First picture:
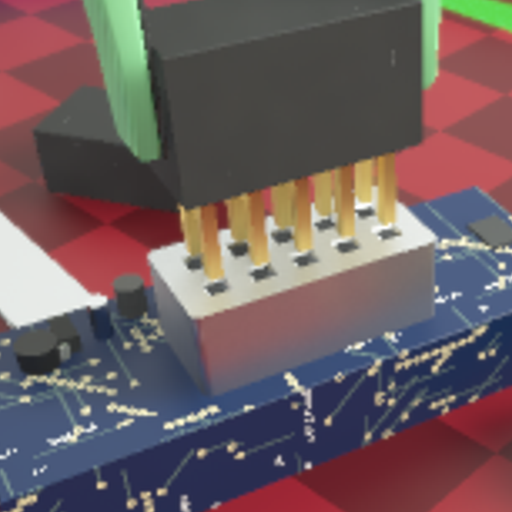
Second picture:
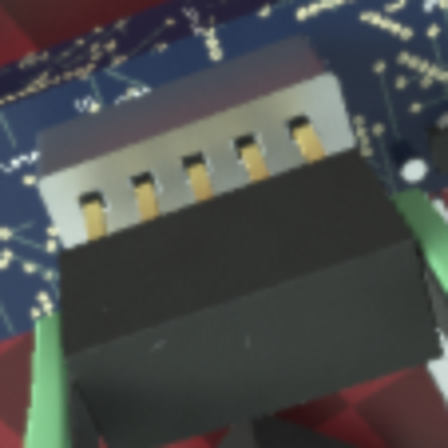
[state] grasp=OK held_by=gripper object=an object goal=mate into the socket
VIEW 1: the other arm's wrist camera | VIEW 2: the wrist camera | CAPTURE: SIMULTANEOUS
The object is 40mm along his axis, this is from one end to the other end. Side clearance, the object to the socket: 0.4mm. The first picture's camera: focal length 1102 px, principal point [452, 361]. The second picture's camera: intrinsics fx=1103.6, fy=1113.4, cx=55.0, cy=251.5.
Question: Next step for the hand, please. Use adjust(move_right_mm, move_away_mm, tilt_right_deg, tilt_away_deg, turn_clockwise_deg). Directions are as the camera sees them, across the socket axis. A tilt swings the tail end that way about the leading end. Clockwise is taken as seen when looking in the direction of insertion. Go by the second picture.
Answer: adjust(0.0, 0.0, 0, 0, 0)

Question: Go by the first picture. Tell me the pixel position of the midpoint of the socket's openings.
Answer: [294, 246]

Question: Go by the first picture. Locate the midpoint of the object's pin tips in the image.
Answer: [293, 235]

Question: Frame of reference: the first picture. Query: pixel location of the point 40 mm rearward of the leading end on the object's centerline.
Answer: [274, 9]

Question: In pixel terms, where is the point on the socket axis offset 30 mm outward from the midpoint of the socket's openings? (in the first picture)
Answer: [281, 85]

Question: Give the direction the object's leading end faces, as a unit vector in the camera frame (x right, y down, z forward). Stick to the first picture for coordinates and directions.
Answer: [-0.02, 0.76, 0.65]

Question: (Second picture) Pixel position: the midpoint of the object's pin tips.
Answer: [206, 196]

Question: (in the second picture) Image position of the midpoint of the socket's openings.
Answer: [203, 189]

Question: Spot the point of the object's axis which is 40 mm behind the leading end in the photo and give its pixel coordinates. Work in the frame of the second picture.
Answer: [255, 356]

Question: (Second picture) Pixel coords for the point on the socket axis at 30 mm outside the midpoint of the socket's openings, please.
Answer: [237, 299]

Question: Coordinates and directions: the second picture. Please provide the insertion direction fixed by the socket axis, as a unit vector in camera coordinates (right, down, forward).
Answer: [-0.02, -0.50, 0.86]

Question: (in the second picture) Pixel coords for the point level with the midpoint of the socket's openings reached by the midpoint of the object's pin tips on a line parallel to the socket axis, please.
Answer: [203, 189]

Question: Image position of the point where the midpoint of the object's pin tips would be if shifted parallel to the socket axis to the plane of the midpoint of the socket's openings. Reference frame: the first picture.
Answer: [294, 246]
